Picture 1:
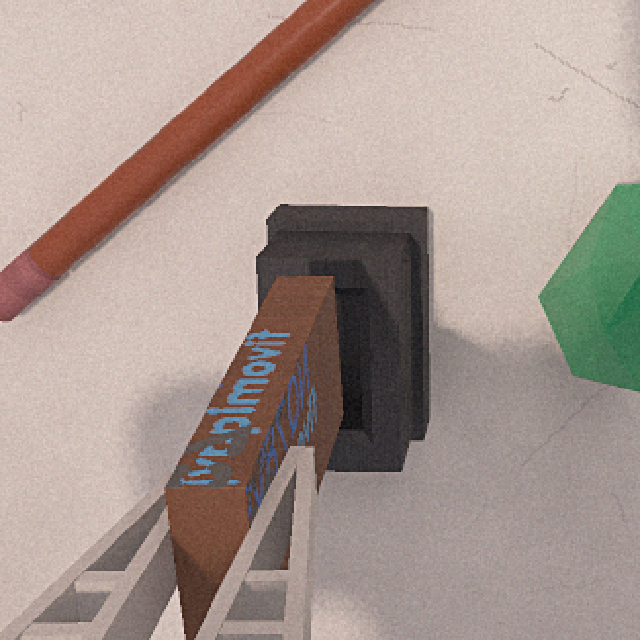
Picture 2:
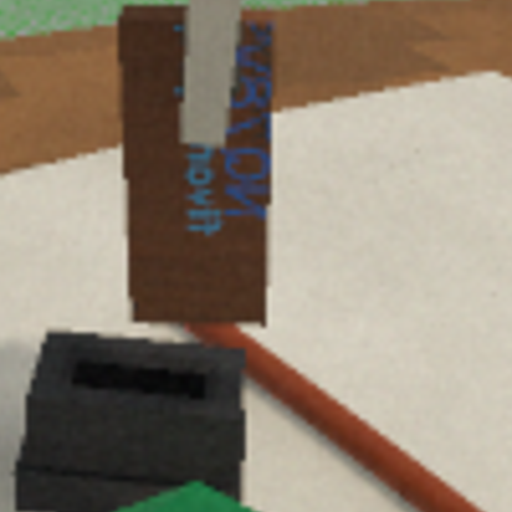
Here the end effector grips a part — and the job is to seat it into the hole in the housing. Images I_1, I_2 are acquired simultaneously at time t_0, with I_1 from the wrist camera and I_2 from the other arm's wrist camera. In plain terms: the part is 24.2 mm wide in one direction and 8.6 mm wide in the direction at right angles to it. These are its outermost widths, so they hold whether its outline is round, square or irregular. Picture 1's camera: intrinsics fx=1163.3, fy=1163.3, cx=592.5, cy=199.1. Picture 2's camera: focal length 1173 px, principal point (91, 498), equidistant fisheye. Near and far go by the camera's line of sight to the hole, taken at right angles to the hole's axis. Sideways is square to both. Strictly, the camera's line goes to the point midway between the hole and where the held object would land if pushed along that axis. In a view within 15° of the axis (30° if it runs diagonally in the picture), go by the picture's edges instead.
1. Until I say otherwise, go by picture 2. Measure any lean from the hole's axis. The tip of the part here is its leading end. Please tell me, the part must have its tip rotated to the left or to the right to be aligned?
To the left.
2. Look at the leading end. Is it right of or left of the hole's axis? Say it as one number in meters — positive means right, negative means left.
0.0099
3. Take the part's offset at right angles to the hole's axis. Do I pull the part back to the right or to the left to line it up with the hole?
left
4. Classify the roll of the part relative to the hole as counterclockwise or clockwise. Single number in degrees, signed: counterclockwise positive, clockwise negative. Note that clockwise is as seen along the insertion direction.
1.1
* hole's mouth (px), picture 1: (331, 367)
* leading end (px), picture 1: (311, 346)
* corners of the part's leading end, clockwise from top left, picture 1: (277, 276), (333, 276), (343, 413), (289, 414)
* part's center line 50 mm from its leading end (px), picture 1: (229, 545)
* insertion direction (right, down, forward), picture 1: [-0.03, -0.27, 0.96]
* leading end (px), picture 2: (198, 312)
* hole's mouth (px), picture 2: (140, 372)
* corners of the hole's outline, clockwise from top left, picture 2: (77, 351), (207, 365), (205, 393), (70, 379)
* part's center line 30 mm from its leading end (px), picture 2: (198, 161)
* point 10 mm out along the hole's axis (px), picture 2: (143, 327)
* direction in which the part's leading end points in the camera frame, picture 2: [0.05, 0.76, 0.65]
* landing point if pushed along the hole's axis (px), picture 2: (192, 377)
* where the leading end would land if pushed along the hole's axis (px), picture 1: (328, 313)
